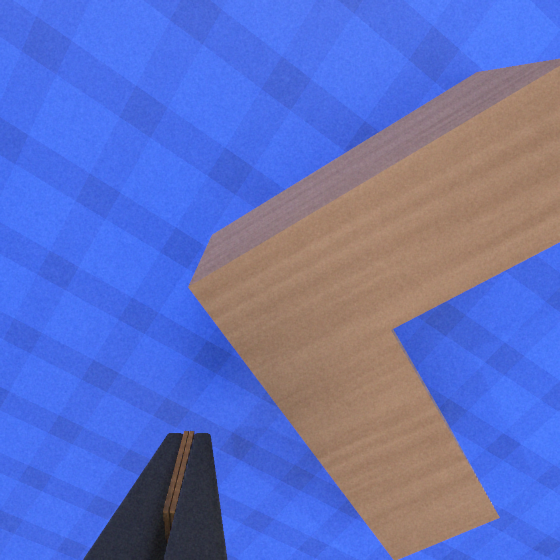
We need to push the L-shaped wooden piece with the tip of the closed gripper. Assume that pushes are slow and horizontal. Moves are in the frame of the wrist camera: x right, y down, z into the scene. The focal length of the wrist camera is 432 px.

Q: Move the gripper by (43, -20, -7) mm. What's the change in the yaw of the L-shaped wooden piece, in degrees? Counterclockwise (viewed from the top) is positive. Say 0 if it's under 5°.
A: 19

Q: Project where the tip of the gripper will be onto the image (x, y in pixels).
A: (360, 375)
